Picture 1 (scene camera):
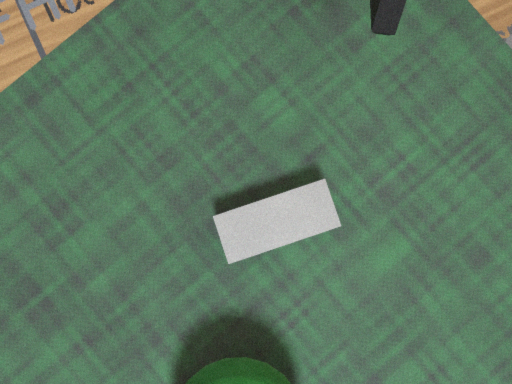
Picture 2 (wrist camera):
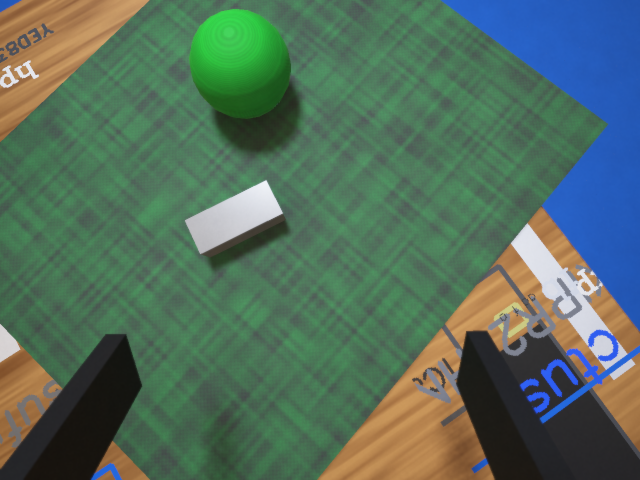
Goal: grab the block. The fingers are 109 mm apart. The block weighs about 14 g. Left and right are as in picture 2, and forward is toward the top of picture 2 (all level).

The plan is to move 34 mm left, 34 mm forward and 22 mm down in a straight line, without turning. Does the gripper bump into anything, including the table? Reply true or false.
false
